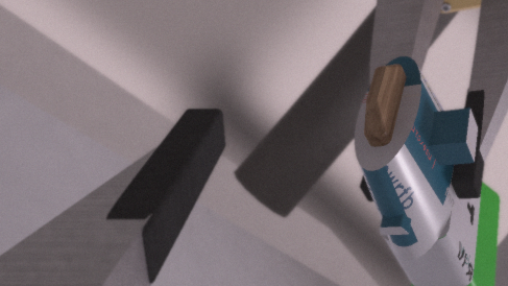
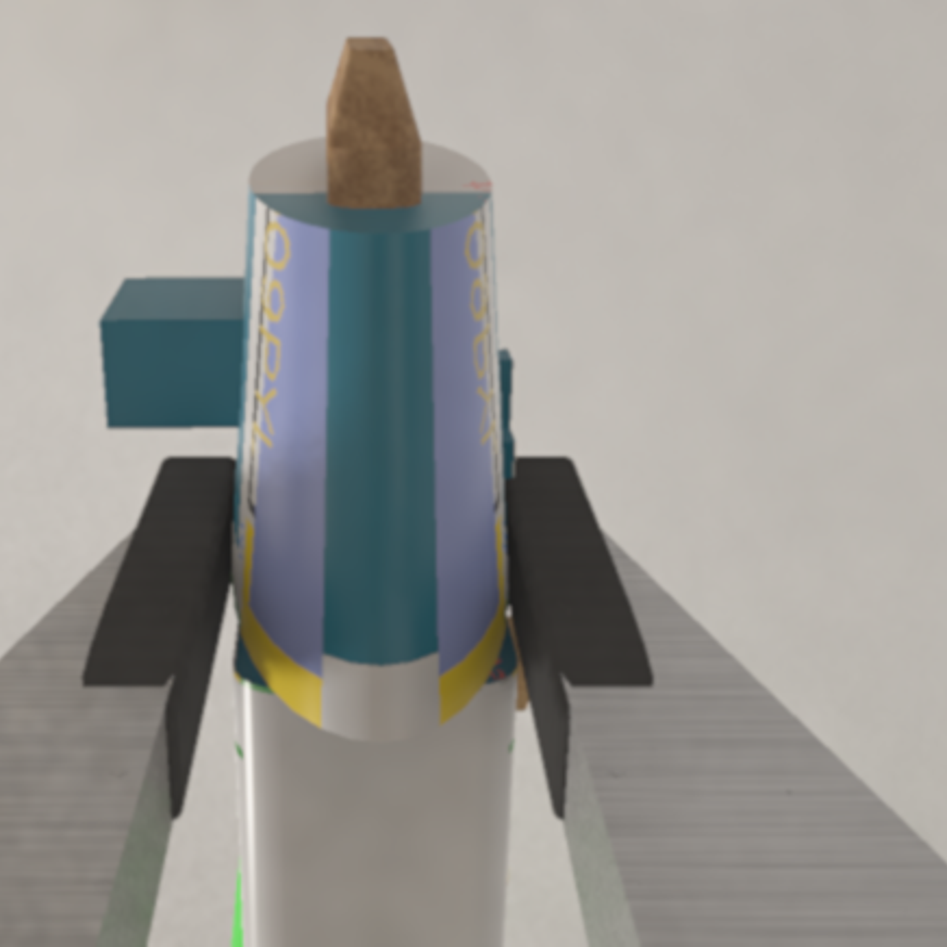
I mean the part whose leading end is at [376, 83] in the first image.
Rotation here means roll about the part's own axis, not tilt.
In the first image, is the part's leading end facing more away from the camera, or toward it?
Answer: Toward
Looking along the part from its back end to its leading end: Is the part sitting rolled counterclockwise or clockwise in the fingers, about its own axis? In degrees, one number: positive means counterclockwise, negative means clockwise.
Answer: -2
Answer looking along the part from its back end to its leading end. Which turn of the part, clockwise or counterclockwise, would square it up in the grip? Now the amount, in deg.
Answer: 2° counterclockwise
